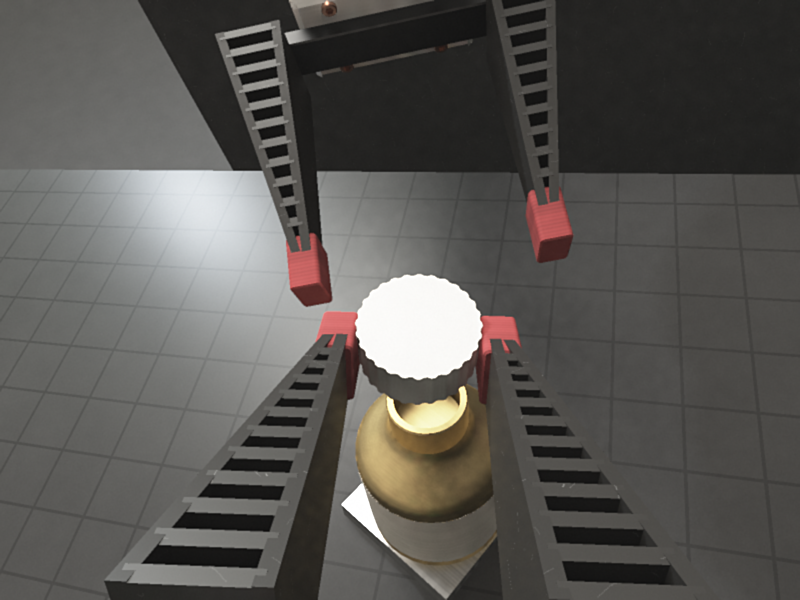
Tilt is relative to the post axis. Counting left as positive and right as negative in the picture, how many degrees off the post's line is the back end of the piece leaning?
-4°
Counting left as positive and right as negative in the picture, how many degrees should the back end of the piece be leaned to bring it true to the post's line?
4°
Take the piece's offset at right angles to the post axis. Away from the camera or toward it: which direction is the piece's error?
Toward the camera.
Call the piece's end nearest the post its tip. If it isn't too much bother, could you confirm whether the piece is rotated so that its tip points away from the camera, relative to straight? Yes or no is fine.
Yes
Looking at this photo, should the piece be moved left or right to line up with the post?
It should be moved right.
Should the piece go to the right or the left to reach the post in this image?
The right
